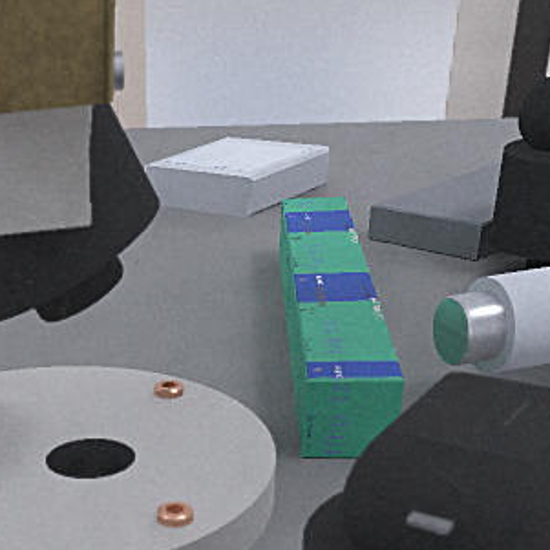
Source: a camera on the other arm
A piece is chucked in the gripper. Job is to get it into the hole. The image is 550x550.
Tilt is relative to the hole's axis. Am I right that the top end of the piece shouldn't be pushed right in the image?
No
